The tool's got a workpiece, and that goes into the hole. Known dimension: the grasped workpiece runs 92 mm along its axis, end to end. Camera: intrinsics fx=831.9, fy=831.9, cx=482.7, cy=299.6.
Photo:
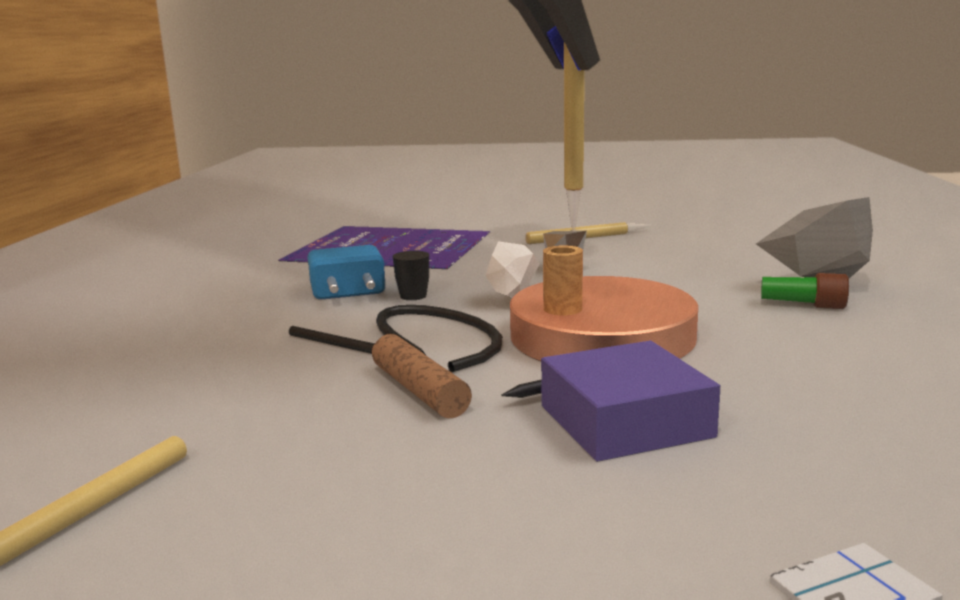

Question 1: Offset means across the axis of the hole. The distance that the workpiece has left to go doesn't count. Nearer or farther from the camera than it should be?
farther
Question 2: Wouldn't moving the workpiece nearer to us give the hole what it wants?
Yes
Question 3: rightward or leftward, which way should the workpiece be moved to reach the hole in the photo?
leftward
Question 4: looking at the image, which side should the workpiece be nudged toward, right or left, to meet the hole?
left
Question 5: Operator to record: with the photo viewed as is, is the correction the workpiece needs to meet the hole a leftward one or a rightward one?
Leftward
